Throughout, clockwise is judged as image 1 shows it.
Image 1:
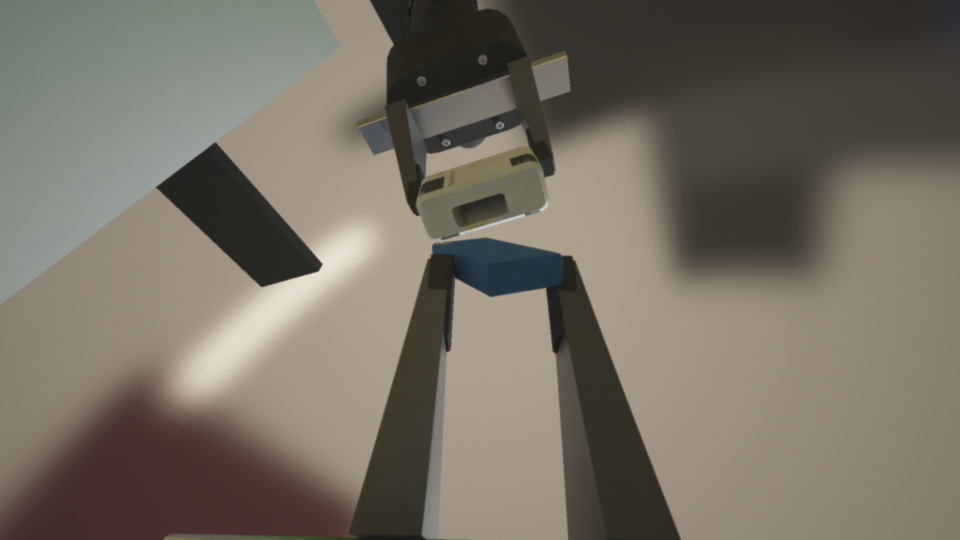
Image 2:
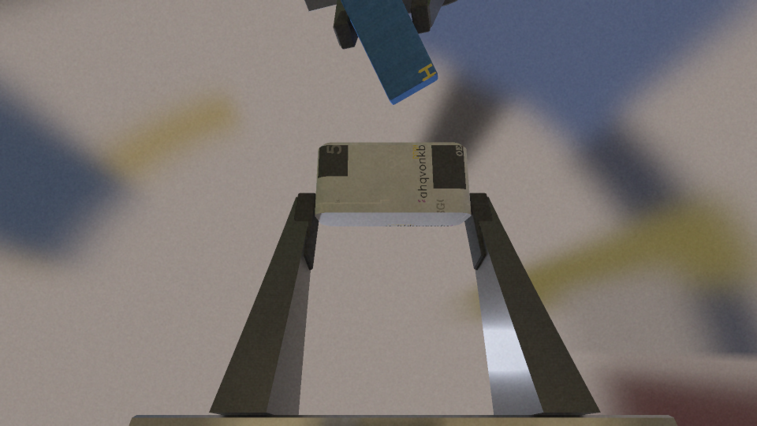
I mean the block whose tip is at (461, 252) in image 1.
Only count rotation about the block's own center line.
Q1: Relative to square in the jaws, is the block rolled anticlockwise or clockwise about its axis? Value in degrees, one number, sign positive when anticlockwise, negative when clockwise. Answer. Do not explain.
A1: 4
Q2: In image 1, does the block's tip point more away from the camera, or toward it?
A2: away
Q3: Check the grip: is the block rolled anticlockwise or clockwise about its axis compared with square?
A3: anticlockwise
